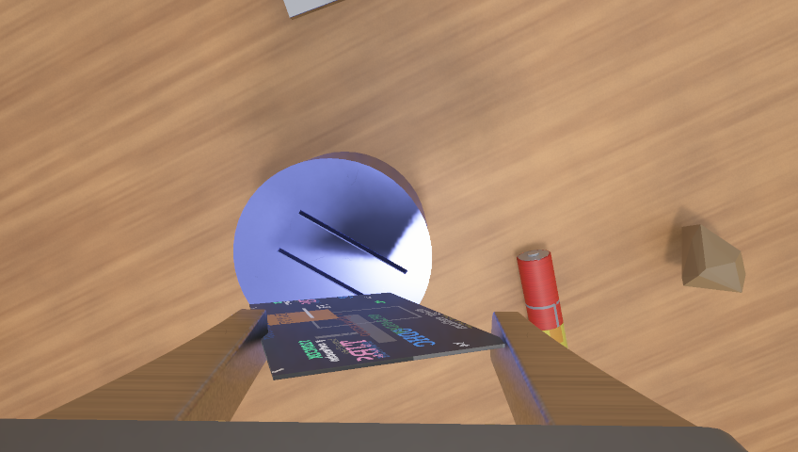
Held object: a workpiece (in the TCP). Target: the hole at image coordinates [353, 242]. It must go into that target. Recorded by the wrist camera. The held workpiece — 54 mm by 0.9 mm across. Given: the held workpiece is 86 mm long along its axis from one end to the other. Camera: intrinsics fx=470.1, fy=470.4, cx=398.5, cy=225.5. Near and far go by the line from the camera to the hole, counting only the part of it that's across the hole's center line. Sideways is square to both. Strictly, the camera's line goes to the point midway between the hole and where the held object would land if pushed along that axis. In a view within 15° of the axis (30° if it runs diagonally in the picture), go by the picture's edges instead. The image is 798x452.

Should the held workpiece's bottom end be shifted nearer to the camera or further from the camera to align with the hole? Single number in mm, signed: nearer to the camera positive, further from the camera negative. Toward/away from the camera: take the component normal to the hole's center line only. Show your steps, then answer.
Tip at [323, 299], hole at [353, 242]
Gap along the axis ≈ 34.3 mm
Pushed straight in, it lands at [336, 271]
Its miss has a component of 33.7 px further from the camera
Scale that way ≈ 2.13 px/mm
Offset = 33.7 / 2.13 = 15.8 mm
So: +15.8

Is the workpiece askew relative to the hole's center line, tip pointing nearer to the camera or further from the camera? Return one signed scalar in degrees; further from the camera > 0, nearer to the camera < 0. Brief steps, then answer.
Tip at [323, 299]
50 mm back along its center line: [358, 325]
If it were straight, that would be at [292, 364]
The difference has a component of 53.8 px nearer to the camera
At about 3.29 px/mm, that's 53.8 / 3.29 = 16.4 mm
Its rear end leans asin(16.4 / 50) = 19° that way, so its tip points further from the camera
So: +19

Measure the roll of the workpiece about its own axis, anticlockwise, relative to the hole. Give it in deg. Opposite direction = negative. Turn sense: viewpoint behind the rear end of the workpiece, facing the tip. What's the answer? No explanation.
+30

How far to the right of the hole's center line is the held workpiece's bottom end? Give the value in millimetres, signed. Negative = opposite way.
-1.6
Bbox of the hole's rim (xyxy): [299, 211, 405, 273]
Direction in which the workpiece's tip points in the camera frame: [-0.35, 0.00, 0.94]
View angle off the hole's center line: 15 deg
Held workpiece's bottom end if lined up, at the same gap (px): [343, 264]
